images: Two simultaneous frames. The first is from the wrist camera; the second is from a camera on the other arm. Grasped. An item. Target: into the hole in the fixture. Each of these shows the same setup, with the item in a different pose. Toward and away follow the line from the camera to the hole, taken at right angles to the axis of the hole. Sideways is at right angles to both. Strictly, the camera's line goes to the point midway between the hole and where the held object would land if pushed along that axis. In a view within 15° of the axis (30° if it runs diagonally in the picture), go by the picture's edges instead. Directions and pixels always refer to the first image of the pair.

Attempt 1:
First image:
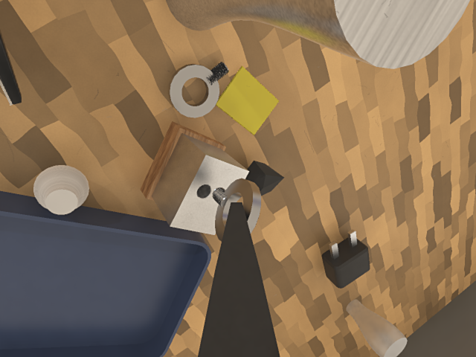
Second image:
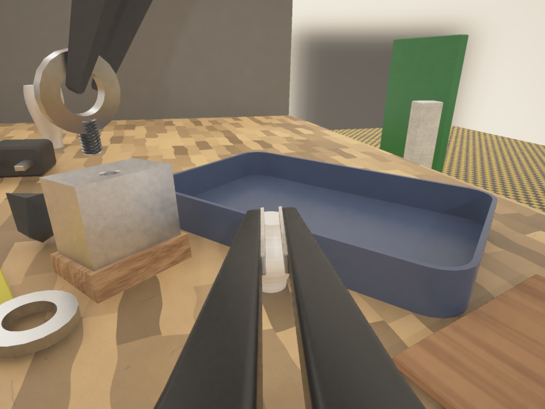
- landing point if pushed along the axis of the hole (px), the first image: (211, 186)
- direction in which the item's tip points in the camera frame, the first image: [-0.39, -0.30, 0.87]

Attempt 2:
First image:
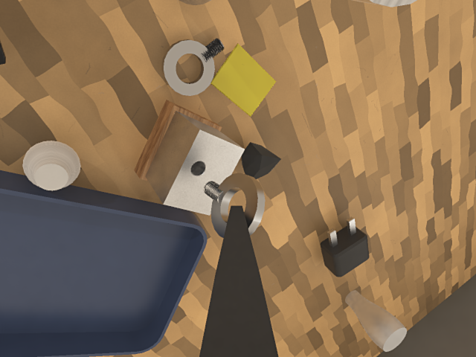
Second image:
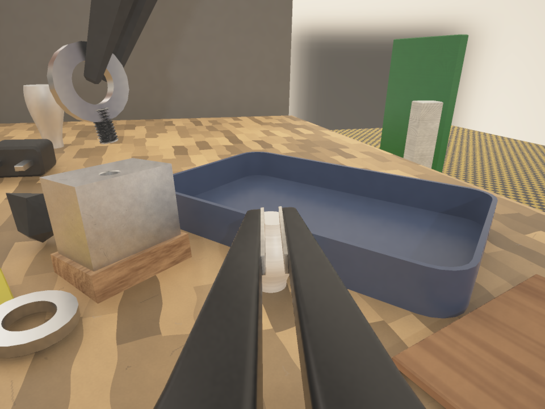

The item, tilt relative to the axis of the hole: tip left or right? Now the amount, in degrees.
left, 7 deg
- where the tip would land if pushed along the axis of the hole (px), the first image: (200, 177)
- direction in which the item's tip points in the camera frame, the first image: [-0.57, -0.34, 0.75]

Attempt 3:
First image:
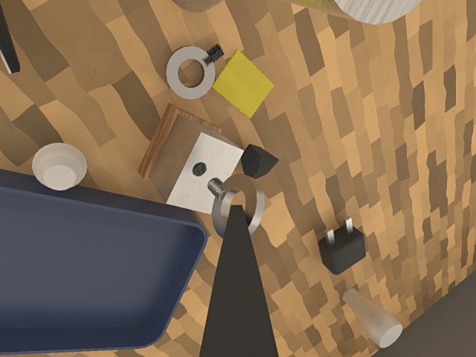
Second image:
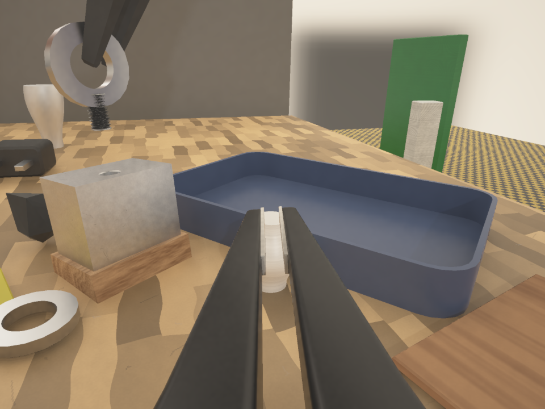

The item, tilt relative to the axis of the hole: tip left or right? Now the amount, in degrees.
0 deg
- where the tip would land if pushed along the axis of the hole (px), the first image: (199, 169)
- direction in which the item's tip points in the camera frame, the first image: [-0.49, -0.44, 0.76]

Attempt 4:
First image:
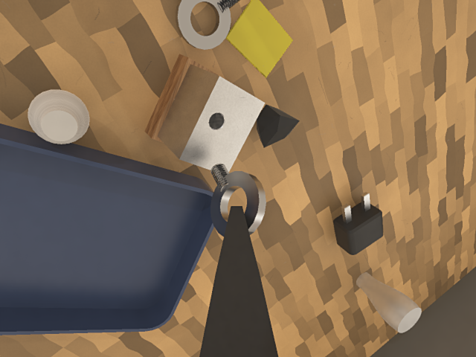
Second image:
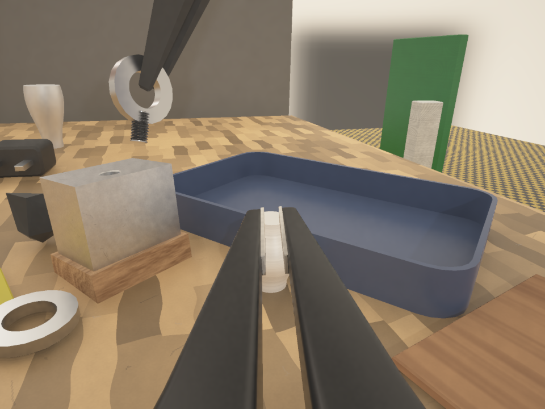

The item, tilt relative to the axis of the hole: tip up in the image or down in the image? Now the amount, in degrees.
up, 17 deg
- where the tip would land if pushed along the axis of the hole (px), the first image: (209, 161)
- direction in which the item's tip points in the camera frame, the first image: [-0.39, -0.70, 0.59]
